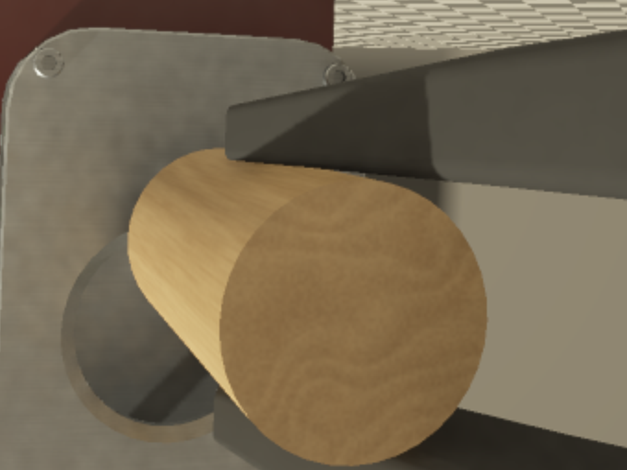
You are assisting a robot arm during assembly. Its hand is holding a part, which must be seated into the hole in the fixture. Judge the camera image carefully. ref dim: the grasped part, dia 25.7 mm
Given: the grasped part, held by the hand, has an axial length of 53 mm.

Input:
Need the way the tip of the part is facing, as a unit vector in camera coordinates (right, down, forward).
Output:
[-0.24, 0.00, 0.97]
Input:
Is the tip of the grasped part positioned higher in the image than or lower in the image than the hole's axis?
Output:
Higher
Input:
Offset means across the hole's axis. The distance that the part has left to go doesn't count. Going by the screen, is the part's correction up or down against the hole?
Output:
The correction is down on the screen.
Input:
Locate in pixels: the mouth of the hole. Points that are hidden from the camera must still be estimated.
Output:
(173, 331)
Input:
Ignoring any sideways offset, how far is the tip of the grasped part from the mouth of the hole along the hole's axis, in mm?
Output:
6 mm
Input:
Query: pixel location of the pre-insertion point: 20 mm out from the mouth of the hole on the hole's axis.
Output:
(203, 367)
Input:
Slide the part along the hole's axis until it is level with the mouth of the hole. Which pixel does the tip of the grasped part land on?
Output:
(208, 233)
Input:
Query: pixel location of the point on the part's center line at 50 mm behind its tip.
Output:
(346, 315)
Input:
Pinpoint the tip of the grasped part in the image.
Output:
(218, 239)
